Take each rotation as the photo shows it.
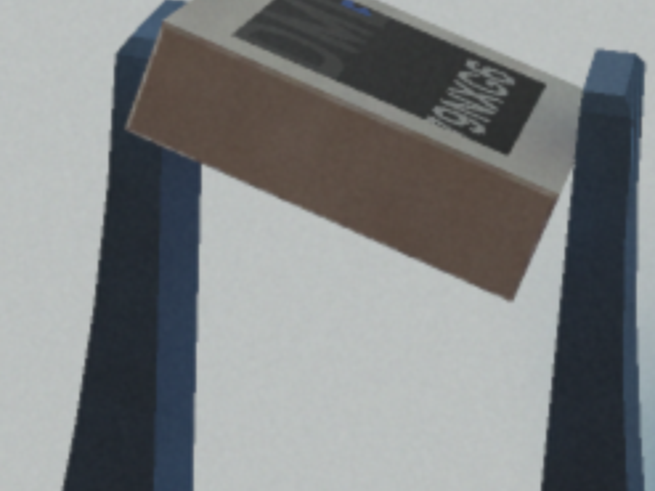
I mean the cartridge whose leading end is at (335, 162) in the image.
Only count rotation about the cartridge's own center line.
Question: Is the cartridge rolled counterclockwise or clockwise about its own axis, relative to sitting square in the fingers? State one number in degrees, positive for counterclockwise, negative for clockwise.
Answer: -17
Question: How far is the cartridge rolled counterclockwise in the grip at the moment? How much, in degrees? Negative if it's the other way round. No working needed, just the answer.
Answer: -17
